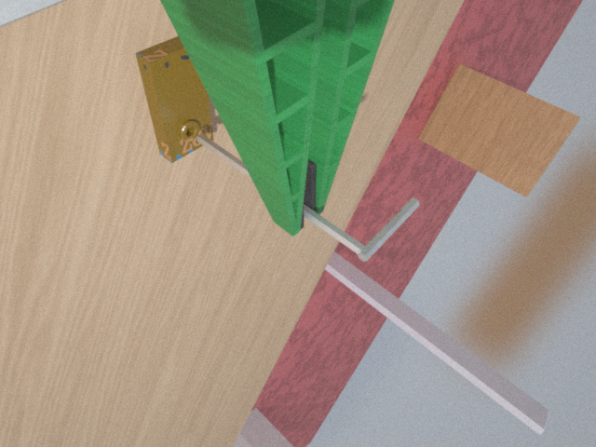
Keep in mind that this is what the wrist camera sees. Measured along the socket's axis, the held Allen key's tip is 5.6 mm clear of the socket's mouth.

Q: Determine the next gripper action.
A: Turn the held Allen key 5° clockwise, as seen from its tail end. Then push it straight in.
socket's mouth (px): (191, 131)
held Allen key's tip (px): (200, 137)
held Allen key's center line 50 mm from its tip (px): (296, 204)
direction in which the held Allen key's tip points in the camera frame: [-0.74, -0.53, 0.41]
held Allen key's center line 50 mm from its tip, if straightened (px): (293, 205)
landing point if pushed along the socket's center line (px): (191, 131)
